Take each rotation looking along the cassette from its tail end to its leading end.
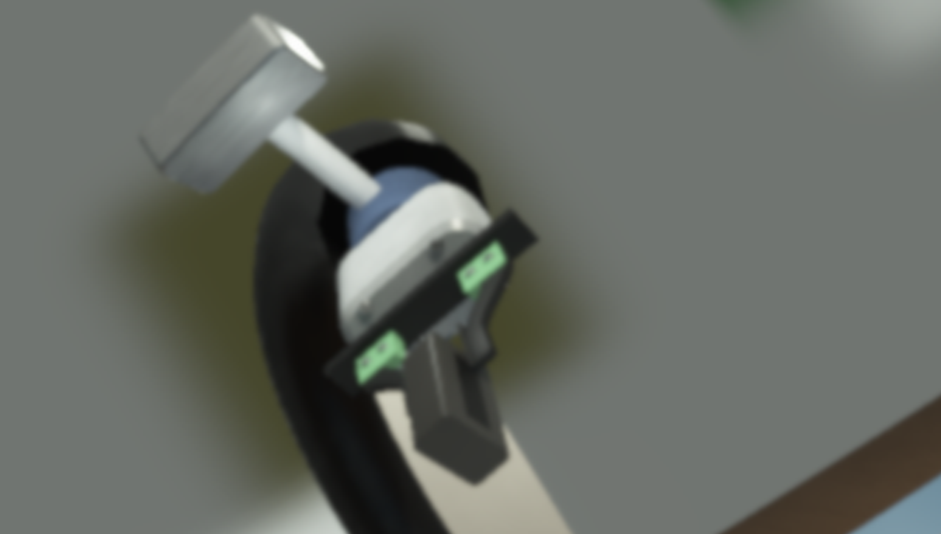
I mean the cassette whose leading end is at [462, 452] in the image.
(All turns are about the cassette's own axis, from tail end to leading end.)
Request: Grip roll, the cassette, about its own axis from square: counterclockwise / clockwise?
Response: Clockwise
